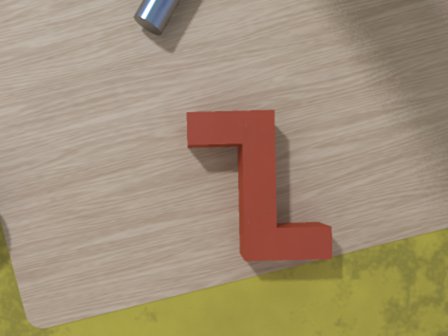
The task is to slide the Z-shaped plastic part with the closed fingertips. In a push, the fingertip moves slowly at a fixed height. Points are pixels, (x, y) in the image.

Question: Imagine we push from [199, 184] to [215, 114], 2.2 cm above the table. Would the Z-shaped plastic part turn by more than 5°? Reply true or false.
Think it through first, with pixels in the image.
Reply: In the image, it goes mostly up.
The center of mass is at [256, 185].
The push's line passes left of the center of mass.
Pushing up, left of the center of mass, turns it clockwise.
Answer: true
